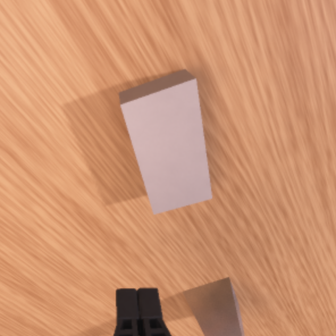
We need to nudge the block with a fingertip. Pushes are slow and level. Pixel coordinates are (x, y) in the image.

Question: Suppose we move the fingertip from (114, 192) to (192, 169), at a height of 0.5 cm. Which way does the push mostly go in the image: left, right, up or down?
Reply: right

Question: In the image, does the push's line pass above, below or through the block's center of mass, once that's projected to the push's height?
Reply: Below it

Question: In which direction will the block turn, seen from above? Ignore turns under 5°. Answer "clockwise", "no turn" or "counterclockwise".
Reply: counterclockwise
